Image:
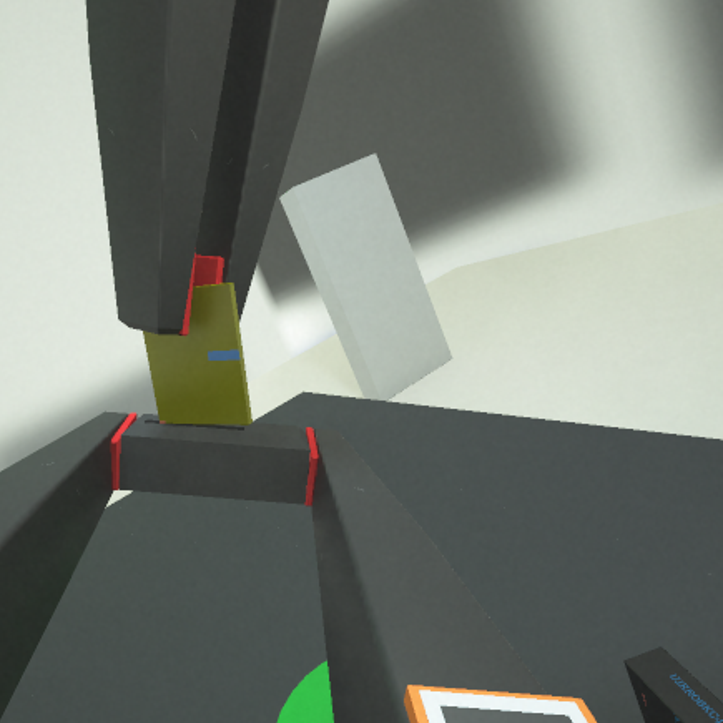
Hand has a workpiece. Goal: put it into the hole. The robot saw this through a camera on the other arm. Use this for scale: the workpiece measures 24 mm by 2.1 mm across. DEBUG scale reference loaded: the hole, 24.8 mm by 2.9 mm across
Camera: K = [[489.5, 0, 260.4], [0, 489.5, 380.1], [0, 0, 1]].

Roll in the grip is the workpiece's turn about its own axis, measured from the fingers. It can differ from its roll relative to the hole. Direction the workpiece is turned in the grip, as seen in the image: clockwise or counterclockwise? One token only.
counterclockwise
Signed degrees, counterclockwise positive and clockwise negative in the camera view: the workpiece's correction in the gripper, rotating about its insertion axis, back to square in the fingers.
-18°
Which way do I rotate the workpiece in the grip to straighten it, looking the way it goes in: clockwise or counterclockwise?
clockwise
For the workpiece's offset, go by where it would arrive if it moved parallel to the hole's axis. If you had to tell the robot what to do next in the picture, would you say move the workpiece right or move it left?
I'd say move it left.
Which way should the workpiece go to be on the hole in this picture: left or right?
left
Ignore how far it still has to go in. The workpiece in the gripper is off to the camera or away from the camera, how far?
To the camera, 5.6 mm.
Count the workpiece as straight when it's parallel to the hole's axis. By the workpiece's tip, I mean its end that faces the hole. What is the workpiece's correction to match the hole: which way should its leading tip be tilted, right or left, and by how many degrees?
Left, 12 degrees
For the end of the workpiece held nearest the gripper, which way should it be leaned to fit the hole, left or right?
right
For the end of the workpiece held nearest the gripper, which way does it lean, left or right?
left
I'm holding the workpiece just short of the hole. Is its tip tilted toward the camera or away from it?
Away from the camera.
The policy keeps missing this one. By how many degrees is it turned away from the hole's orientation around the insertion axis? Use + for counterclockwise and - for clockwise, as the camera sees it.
-21°
